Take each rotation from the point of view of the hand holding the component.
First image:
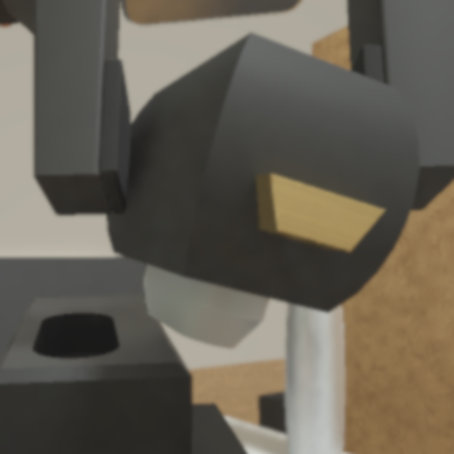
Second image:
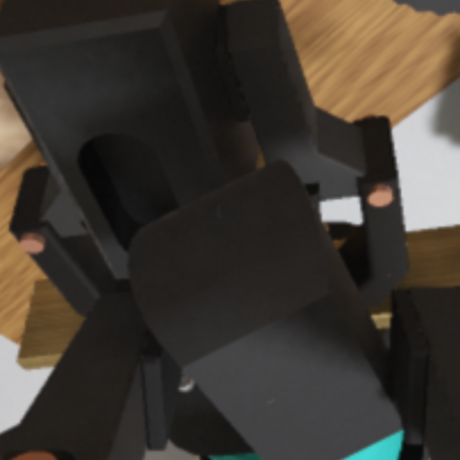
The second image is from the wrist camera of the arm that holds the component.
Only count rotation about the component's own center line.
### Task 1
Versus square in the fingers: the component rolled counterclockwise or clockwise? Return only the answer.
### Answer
counterclockwise
